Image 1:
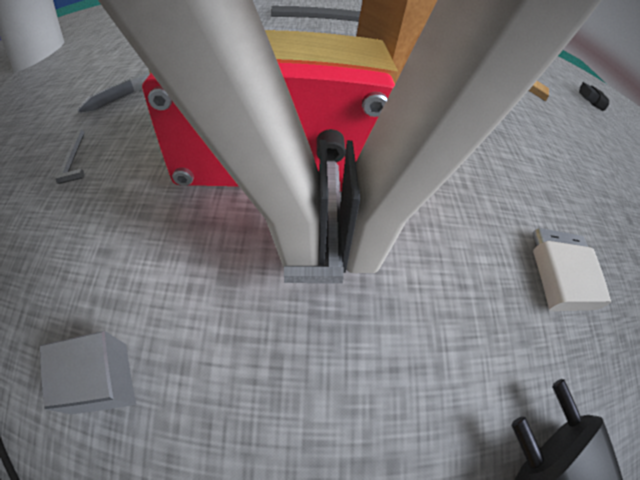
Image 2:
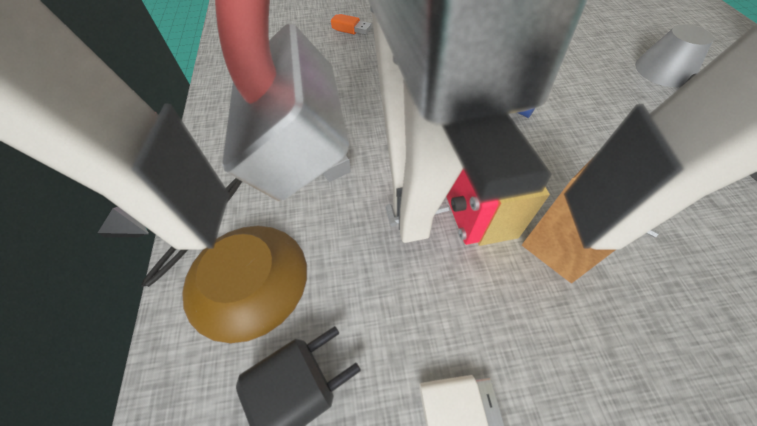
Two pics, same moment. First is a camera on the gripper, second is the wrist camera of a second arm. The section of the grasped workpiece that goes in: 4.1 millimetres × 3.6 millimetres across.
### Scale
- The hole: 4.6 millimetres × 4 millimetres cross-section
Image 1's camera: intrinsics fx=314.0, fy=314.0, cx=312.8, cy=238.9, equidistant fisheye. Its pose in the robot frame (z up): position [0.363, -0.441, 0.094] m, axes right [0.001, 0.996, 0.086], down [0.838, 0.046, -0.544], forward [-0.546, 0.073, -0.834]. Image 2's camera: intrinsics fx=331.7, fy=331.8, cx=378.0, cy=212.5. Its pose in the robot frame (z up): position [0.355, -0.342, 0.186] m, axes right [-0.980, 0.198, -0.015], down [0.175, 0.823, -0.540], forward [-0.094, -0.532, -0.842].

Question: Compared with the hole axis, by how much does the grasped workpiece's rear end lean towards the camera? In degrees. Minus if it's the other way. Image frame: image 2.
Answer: -6
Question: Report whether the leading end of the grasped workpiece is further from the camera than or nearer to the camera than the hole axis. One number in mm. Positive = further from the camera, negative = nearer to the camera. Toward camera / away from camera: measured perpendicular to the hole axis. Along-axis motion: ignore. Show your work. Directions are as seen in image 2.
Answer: Image 2: tip at (448, 207), hole at (453, 204)
Image 1: tip at (330, 164), hole at (331, 153)
Let g be the gap along the axis, d the offset away from image 2's camera, and s the offset downward in image 2
s ≈ 1.0 mm
In image 2 it looks 2.7 mm out along the axis: 0.95 g + 0.31 d = 2.7
In image 1 it looks -0.3 mm across the axis (right is positive): -0.66 d + 0.75 s = -0.3
Solving: g = 2.3 mm, d = 1.6 mm
=> +1.6
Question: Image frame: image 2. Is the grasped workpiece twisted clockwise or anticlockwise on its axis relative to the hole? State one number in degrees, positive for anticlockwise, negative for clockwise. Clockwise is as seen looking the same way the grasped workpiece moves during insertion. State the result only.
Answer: +5
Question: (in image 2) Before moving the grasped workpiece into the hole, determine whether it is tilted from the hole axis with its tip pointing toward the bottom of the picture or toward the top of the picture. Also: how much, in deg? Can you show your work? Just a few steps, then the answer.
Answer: Tip at (448, 207)
30 mm back along its center line: (394, 221)
If it were straight, that would be at (393, 217)
The difference has a component of 3.7 px toward the bottom of the picture
At about 1.88 px/mm, that's 3.7 / 1.88 = 2.0 mm
Its rear end leans asin(2.0 / 30) = 4° that way, so its tip points toward the top of the picture
=> Up, 4°
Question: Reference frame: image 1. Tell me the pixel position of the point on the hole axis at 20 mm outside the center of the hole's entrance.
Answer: (334, 212)
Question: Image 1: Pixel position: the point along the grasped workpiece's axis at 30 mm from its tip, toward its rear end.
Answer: (333, 271)
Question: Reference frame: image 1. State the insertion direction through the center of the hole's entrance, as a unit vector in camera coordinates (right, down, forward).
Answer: [0.00, -0.84, 0.55]
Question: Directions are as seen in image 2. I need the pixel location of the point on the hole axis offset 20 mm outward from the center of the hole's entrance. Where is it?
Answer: (416, 211)
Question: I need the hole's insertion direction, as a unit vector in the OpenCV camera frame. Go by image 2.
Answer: [0.98, -0.18, 0.09]
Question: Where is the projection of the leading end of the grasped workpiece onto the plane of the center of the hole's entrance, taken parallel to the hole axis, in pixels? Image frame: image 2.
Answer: (452, 206)
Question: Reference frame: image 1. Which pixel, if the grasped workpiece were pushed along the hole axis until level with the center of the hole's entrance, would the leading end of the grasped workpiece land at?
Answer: (330, 159)
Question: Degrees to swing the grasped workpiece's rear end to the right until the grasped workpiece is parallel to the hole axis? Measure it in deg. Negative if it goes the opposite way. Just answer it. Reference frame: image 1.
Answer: +1
